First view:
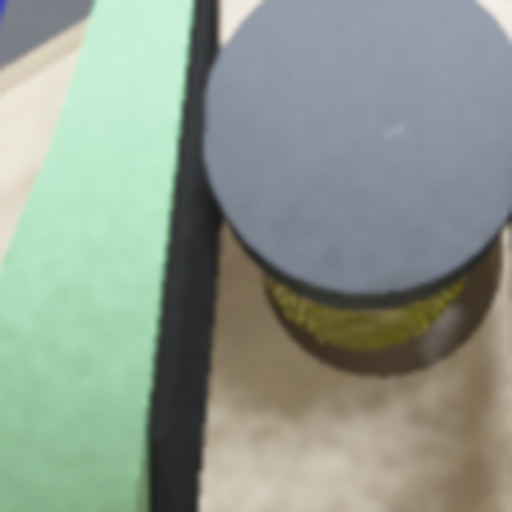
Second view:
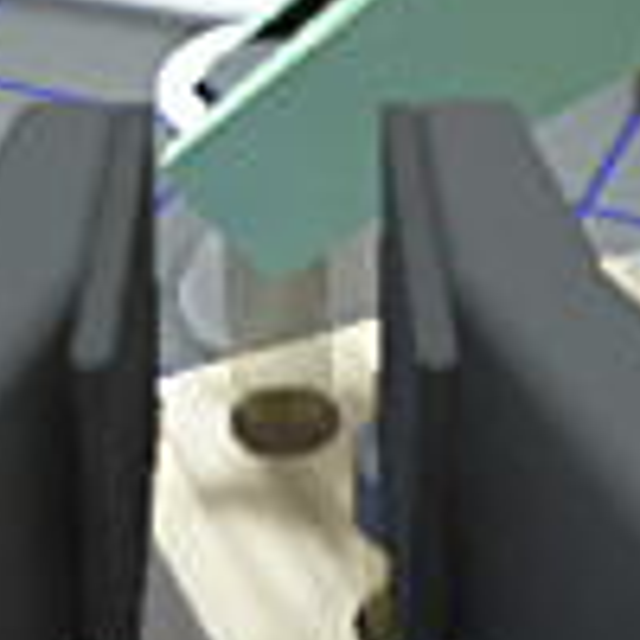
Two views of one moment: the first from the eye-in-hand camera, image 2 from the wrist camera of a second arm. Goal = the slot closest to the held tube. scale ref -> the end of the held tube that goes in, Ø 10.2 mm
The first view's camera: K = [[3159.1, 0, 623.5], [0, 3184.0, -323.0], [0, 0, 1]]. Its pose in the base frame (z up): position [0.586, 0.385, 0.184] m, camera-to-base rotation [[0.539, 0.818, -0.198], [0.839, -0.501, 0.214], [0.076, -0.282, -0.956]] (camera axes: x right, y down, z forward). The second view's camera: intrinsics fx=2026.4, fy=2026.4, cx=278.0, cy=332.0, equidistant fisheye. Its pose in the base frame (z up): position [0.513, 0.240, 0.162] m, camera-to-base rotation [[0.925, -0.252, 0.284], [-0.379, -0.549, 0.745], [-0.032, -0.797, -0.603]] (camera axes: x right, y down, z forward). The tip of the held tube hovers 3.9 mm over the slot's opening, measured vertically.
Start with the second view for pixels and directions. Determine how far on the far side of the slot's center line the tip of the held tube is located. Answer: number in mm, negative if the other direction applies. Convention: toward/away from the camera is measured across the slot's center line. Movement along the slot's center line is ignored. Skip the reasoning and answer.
-0.7
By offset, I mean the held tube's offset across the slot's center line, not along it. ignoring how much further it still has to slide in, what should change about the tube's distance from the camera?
make it farther
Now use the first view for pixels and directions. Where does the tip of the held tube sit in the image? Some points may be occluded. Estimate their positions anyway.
(366, 242)
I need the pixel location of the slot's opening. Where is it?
(382, 251)
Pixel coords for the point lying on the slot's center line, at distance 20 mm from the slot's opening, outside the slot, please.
(383, 201)
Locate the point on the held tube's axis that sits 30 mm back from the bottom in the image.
(368, 156)
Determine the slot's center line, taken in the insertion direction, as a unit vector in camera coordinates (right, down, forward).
[-0.08, 0.28, 0.96]
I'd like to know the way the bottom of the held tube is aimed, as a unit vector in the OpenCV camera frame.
[-0.08, 0.28, 0.96]
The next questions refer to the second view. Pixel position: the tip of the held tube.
(281, 397)
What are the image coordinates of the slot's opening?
(283, 421)
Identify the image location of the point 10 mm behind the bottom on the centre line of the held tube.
(278, 319)
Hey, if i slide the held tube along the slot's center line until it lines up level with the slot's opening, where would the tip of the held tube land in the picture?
(282, 426)
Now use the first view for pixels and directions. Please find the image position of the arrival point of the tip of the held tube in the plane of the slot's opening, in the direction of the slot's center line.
(366, 251)
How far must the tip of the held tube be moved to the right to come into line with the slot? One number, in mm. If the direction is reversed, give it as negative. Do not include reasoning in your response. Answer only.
+0.8
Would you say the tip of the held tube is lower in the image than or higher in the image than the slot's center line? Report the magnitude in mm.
0.0 mm
